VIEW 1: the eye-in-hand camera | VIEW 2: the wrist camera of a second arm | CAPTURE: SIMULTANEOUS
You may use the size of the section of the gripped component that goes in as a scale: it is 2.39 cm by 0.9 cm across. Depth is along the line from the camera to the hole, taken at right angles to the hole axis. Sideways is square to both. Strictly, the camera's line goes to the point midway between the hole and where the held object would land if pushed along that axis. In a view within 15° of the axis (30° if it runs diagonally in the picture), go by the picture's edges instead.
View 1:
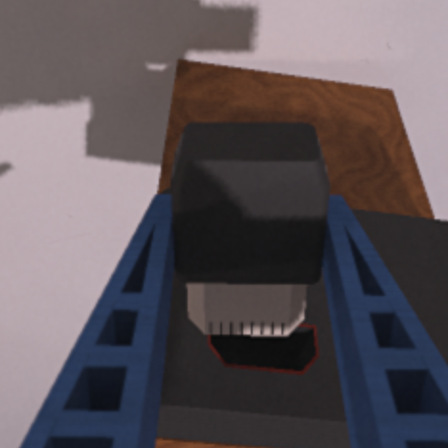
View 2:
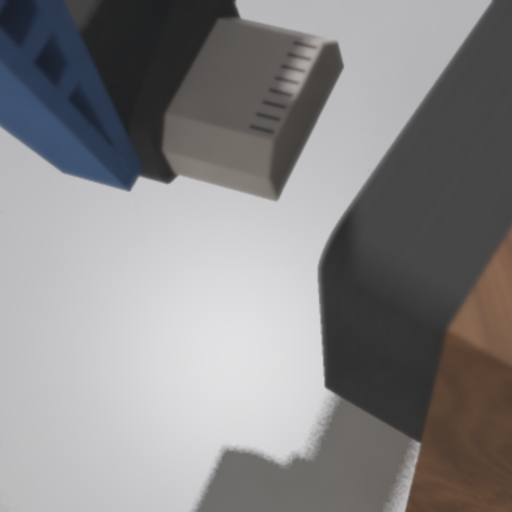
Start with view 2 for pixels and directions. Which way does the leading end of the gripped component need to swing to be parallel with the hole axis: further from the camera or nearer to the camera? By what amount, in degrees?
Further, 5°
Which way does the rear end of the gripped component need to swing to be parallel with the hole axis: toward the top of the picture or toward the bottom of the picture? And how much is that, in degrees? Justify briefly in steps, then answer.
Leading end at (306,112)
30 mm back along its center line: (116,65)
If it were straight, that would be at (123,12)
The difference has a component of 50.4 px toward the bottom of the picture
At about 7.19 px/mm, that's 50.4 / 7.19 = 7.0 mm
Its rear end leans asin(7.0 / 30) = 13° that way, so its leading end points toward the top of the picture
=> Up, 13°
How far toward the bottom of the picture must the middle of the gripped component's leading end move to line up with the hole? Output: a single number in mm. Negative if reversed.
-5.3
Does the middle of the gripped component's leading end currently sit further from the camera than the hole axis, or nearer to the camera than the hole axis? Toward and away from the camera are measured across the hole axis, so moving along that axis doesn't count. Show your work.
View 2: leading end at (306,112), hole at (431,135)
View 1: leading end at (245,315), hole at (263,344)
Let g be the gap along the axis, d the offset away from view 2's camera, and s the offset downward in view 2
s ≈ 5.3 mm
In view 2 it looks 16.5 mm out along the axis: 0.98 g - 0.22 d = 16.5
In view 1 it looks 2.8 mm out along the axis: 0.45 g + 0.89 d + 0.05 s = 2.8
Solving: g = 15.7 mm, d = -5.1 mm
=> Nearer
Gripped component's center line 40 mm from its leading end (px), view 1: (249,161)
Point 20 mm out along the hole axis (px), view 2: (308,68)
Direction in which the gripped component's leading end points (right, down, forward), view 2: [0.92, 0.29, -0.26]
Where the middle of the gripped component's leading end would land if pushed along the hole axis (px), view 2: (406,166)
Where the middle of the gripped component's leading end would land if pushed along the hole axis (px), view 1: (233,349)
